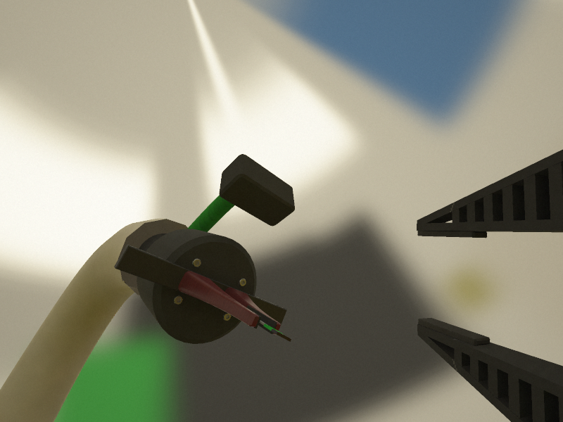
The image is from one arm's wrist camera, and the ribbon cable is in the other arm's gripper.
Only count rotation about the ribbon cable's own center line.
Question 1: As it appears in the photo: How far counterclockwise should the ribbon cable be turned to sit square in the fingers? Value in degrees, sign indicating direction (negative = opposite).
7
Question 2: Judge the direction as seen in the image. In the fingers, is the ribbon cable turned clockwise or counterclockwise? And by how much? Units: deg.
clockwise, 7 degrees
